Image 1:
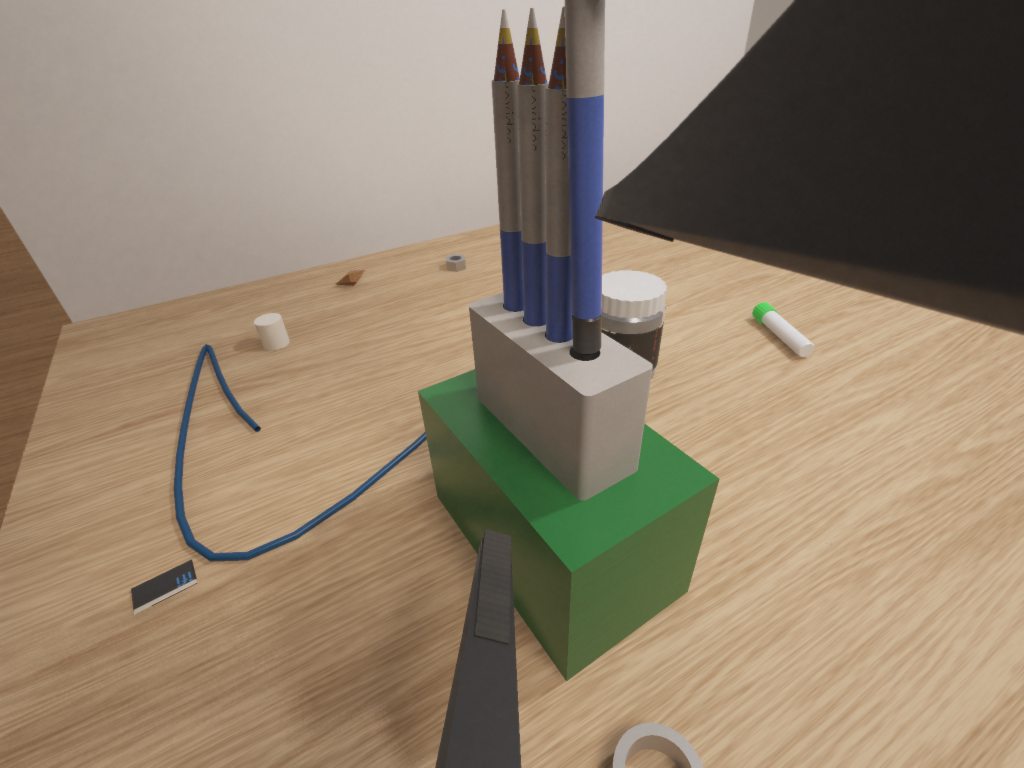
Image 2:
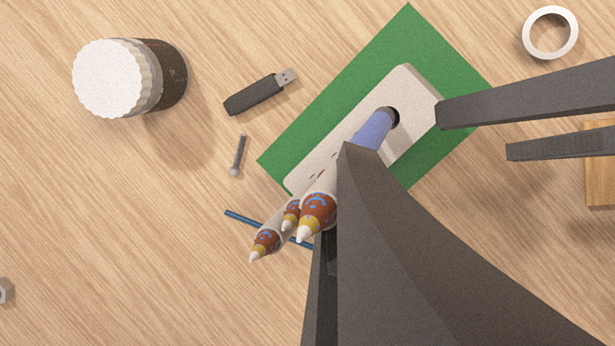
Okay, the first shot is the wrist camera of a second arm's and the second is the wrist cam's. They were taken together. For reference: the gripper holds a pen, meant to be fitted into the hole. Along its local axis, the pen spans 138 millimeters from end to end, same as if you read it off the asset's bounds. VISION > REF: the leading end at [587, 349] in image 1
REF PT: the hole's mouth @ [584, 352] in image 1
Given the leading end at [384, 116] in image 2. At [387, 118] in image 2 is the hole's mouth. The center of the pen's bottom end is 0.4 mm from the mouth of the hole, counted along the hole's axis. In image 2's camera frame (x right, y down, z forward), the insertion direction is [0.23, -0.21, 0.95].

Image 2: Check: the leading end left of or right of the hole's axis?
Left
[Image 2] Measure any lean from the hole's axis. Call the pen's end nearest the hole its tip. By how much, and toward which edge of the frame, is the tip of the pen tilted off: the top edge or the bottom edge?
3° toward the top edge
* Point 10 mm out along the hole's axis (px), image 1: [586, 326]
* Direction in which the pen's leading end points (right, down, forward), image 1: [0.09, 0.82, 0.57]
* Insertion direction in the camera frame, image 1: [0.04, 0.81, 0.59]
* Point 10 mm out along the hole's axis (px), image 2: [385, 121]
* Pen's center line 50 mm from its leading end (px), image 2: [367, 141]
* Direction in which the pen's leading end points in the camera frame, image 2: [0.25, -0.26, 0.93]
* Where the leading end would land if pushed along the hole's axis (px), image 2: [384, 116]
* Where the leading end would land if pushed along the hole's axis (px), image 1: [587, 350]
